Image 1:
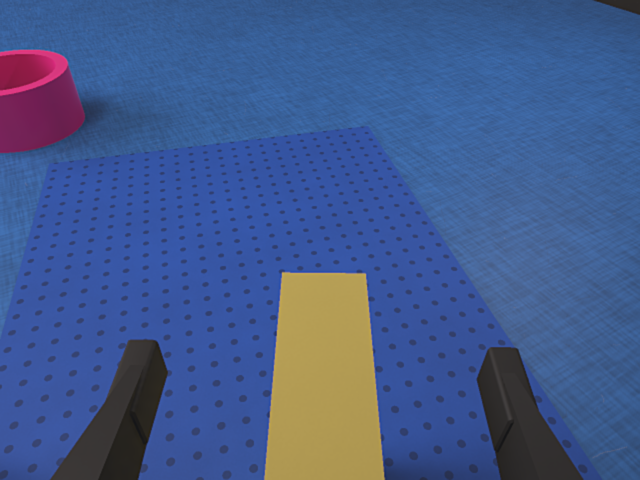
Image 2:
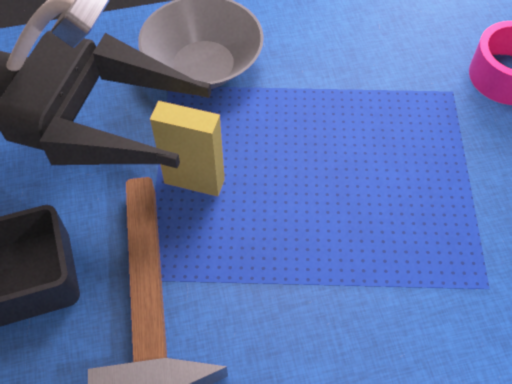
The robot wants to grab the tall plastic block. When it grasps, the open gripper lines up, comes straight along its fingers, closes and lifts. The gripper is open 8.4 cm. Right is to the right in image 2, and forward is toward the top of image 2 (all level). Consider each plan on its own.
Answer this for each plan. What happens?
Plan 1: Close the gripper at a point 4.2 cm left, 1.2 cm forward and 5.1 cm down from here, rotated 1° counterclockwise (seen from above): The fingers miss it, and close on air.
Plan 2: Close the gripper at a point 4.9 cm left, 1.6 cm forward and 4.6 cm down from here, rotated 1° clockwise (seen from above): The fingers miss it, and close on air.
